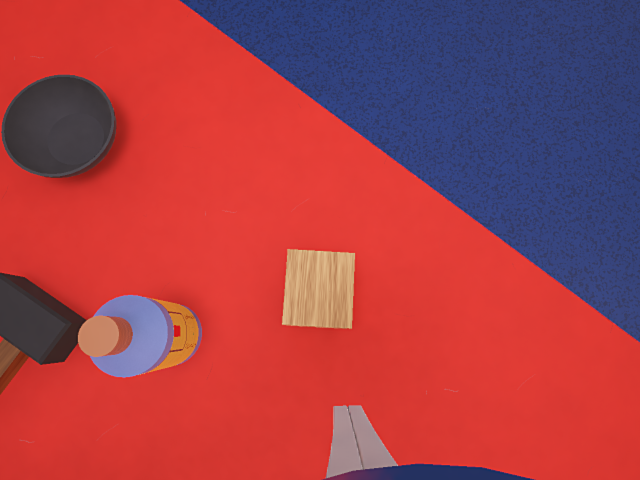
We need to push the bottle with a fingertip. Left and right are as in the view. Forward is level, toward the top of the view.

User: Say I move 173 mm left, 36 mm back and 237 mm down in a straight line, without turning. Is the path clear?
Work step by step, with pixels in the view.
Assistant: Path of the gripper's tip: [347, 417] to [105, 408]
Height above the table: 339 mm to 102 mm
Nothing is in the way.
Answer: Yes.
